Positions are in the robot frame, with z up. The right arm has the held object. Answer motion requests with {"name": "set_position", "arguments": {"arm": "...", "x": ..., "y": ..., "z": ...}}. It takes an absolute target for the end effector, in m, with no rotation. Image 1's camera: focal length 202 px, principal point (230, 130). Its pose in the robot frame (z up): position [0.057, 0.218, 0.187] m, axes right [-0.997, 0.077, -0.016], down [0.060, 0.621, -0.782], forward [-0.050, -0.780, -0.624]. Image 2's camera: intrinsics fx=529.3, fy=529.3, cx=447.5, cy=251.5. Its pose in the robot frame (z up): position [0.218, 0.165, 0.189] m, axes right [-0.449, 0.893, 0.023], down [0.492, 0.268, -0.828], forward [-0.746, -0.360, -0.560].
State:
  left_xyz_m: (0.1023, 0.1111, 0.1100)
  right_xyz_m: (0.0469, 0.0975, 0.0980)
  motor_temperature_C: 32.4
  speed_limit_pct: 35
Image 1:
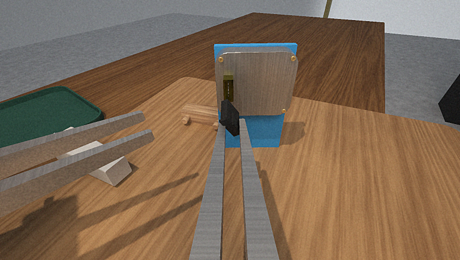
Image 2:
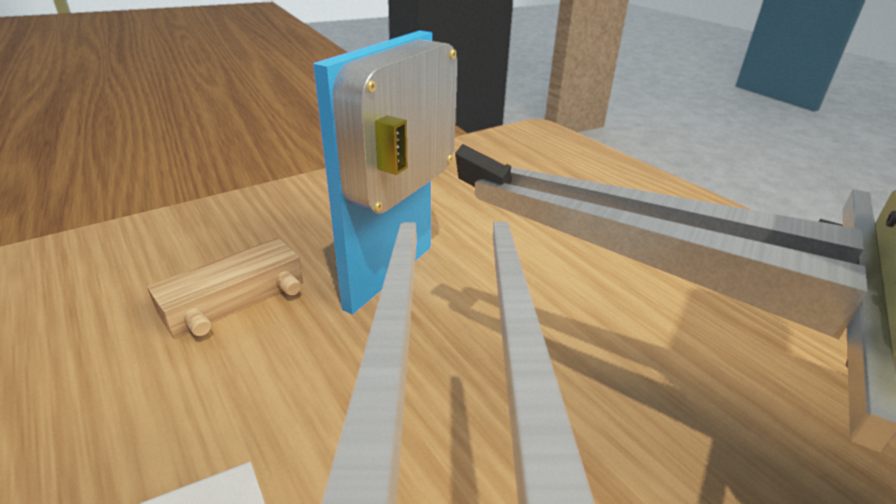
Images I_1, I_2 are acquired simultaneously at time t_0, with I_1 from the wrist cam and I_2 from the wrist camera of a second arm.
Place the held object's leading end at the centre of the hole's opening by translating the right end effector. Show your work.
Now at (0.0469, 0.0975, 0.0980)
Move by (-0.0002, -0.0264, -0.0001)
x: 0.0469 - 0.0002 = 0.0467
y: 0.0975 - 0.0264 = 0.0711
z: 0.0980 - 0.0001 = 0.0979
Answer: {"name": "set_position", "arguments": {"arm": "right", "x": 0.0467, "y": 0.0711, "z": 0.0979}}
